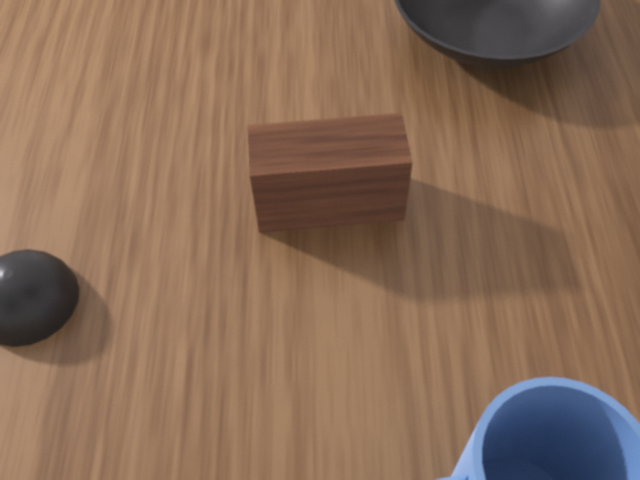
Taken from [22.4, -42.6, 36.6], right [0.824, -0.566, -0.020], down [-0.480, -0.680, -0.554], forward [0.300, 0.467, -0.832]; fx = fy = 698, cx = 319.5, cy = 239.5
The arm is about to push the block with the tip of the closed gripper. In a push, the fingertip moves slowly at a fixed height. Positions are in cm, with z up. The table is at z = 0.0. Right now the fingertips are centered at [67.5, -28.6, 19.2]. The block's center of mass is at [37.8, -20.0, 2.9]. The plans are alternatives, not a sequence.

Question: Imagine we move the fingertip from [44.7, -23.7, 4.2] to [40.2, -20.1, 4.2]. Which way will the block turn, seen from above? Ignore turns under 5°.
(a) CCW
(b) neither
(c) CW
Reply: a

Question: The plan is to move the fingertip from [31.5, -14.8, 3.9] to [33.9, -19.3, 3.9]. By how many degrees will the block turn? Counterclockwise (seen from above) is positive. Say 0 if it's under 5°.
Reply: 13

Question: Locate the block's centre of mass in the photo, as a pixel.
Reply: [328, 174]

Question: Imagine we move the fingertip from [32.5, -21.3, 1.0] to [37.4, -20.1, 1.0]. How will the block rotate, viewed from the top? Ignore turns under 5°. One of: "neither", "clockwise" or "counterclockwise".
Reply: clockwise

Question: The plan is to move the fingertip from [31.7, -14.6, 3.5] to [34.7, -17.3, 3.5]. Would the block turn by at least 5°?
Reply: No.

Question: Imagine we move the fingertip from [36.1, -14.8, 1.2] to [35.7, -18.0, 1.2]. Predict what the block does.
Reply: It slides, and turns counterclockwise by about 20° (seen from above).

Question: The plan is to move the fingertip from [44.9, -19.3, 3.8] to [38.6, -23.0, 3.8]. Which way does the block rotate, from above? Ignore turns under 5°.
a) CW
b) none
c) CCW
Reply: a

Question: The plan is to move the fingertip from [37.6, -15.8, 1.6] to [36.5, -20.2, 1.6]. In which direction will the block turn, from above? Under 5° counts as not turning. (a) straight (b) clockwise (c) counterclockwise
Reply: c

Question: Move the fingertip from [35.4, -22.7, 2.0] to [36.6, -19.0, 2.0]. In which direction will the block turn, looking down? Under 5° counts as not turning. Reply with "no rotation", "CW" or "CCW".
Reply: CW

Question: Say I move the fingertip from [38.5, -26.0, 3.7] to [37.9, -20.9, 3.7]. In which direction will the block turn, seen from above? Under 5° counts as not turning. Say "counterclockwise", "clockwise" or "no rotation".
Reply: counterclockwise

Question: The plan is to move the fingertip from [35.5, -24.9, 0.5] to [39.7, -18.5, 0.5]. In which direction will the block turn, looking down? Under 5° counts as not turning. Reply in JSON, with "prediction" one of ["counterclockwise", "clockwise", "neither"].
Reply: {"prediction": "counterclockwise"}

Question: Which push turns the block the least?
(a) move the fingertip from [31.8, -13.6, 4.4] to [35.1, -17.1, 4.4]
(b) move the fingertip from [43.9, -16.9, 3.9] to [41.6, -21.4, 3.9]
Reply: (a)
